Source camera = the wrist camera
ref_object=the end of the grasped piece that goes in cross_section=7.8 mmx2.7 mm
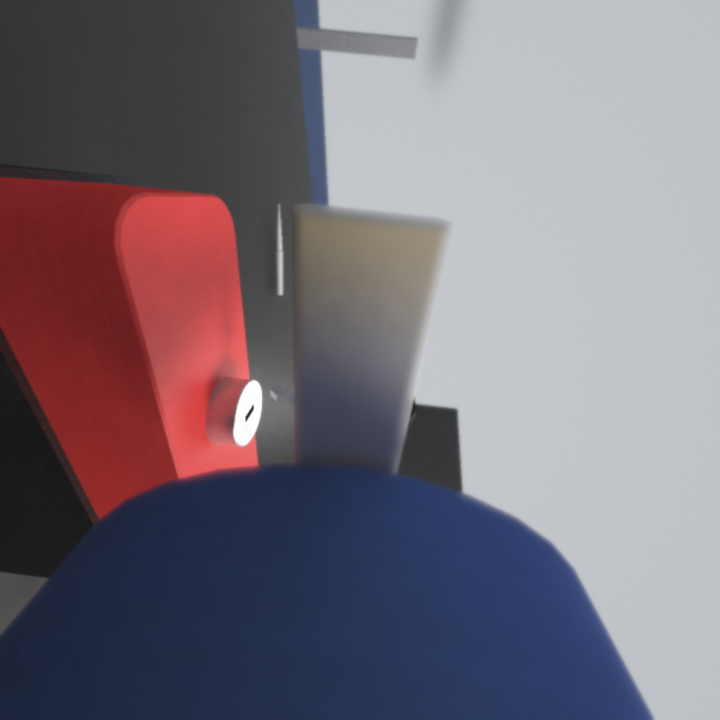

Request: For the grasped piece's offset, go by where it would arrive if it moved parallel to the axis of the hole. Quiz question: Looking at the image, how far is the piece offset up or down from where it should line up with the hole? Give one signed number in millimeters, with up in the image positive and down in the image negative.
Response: +8 mm
